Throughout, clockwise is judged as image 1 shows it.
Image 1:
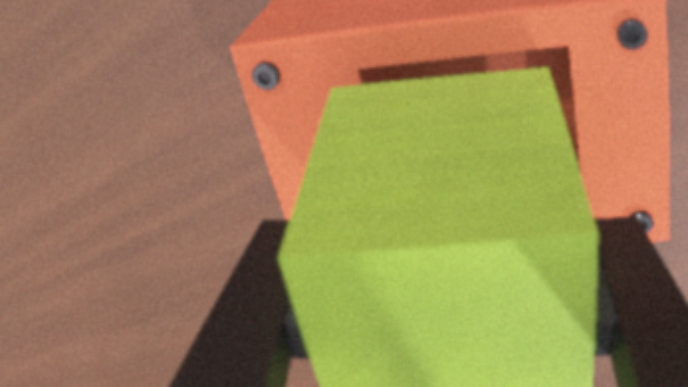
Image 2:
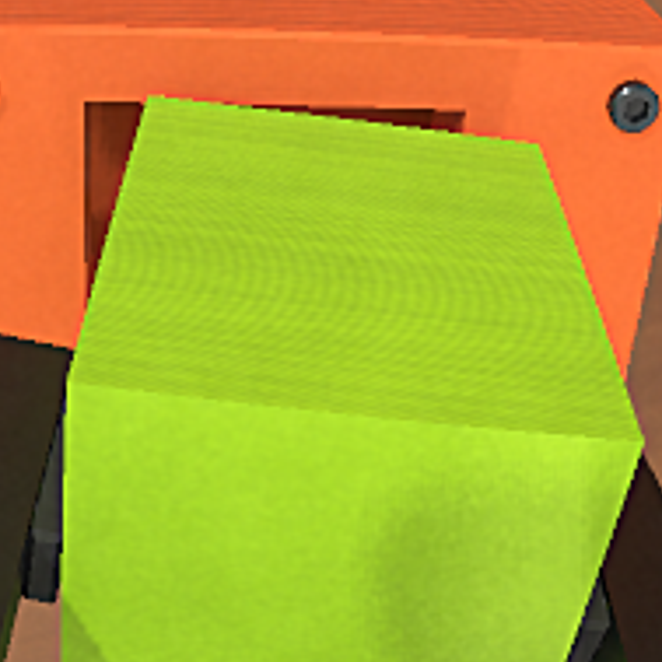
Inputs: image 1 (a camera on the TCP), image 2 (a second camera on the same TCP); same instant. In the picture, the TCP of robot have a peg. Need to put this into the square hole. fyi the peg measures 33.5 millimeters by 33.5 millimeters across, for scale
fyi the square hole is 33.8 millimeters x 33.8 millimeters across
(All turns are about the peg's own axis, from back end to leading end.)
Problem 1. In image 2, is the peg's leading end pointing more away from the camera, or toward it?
away
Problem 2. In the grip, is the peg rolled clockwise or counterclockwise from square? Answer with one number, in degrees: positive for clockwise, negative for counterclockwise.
-5
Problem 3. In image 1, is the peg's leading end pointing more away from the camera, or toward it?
away
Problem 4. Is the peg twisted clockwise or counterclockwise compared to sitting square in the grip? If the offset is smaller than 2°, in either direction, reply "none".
counterclockwise
